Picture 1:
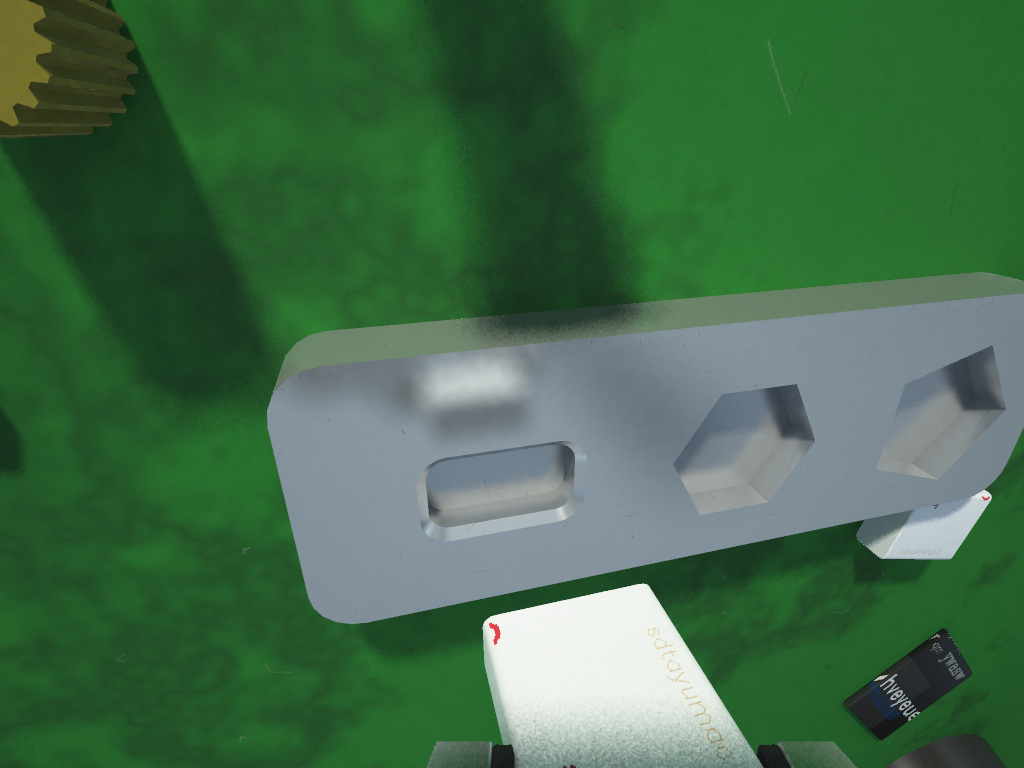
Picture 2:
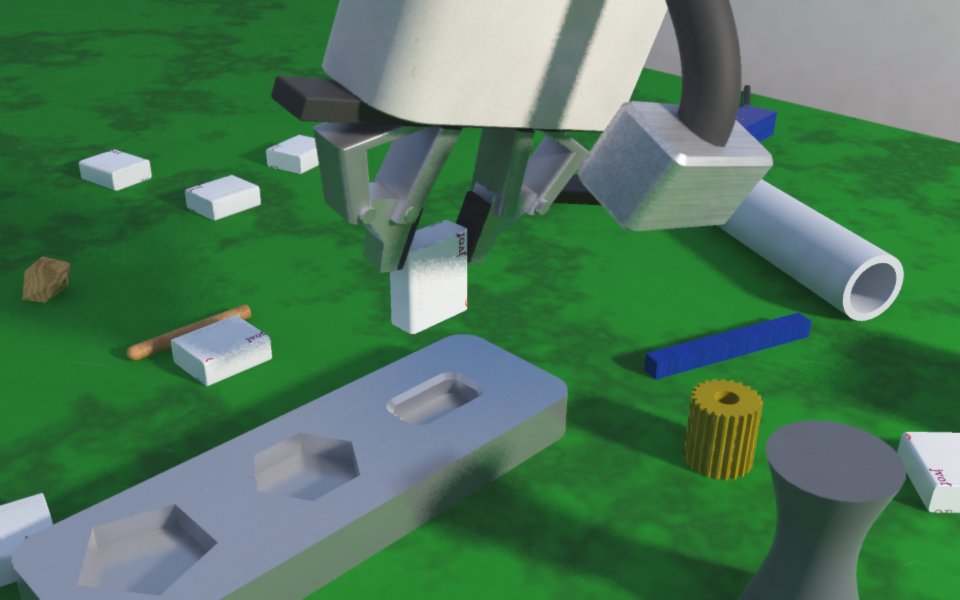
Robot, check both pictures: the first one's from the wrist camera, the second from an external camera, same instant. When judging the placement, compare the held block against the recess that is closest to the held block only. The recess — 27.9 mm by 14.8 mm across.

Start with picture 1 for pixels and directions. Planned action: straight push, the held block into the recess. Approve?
Yes. It's lined up and straight, so slide it straight in.
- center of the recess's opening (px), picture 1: (505, 491)
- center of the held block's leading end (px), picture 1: (567, 624)
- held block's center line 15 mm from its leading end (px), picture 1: (613, 734)
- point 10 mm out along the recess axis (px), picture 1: (519, 527)
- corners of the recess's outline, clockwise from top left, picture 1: (425, 469), (579, 446), (575, 511), (431, 537)
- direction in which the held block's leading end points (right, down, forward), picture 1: [-0.25, -0.42, 0.87]
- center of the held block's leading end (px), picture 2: (429, 316)
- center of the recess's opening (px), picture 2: (435, 397)
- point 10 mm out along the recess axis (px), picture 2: (435, 370)
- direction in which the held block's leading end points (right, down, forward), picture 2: [-0.01, 0.88, 0.48]
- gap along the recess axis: 29.8 mm
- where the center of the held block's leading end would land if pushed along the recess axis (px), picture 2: (431, 398)
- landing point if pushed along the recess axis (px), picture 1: (512, 493)
